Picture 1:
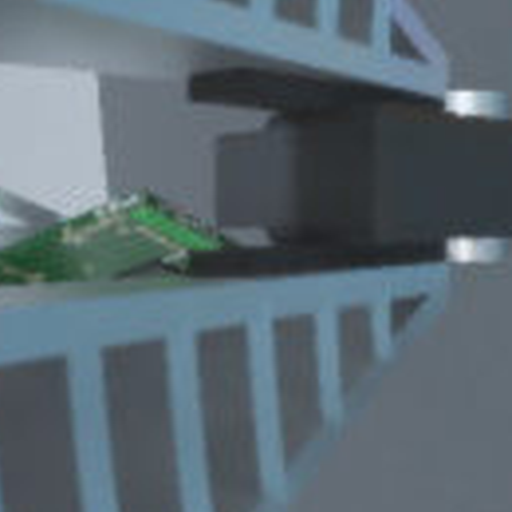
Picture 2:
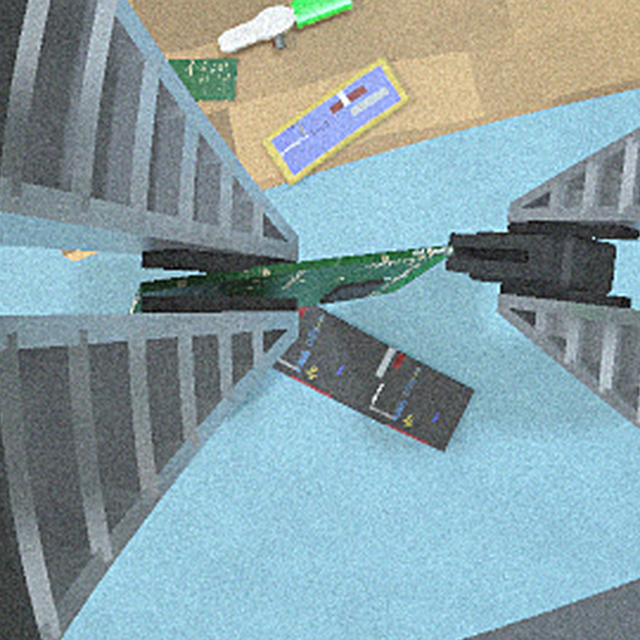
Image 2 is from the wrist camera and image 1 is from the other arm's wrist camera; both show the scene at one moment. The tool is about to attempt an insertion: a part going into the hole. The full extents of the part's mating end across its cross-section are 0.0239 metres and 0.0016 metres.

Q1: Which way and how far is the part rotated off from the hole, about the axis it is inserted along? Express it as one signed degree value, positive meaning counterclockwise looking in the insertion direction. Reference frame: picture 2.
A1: +23°
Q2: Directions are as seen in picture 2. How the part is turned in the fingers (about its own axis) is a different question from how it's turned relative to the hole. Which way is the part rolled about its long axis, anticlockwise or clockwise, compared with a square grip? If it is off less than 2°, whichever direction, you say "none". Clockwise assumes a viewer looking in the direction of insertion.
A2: Anticlockwise
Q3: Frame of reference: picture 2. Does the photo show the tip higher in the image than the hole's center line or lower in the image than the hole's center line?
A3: Lower
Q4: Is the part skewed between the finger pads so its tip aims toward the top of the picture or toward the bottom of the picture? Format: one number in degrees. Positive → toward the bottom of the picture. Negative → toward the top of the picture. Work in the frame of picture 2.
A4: -7
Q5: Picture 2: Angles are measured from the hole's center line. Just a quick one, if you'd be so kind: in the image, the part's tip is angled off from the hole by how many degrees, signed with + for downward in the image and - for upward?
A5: -11°
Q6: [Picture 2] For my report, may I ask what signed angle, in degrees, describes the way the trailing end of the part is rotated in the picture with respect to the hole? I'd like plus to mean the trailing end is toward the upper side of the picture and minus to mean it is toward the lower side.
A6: -11°
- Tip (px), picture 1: (215, 235)
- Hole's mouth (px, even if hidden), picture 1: (315, 184)
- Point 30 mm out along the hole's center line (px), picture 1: (147, 192)
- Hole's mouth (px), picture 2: (489, 254)
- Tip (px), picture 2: (422, 269)
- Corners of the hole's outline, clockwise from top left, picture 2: (455, 246), (529, 249), (527, 263), (454, 258)
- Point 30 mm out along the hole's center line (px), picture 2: (372, 236)
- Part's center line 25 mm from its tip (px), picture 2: (312, 284)
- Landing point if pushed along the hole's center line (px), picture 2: (485, 277)
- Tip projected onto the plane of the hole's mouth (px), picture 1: (318, 233)
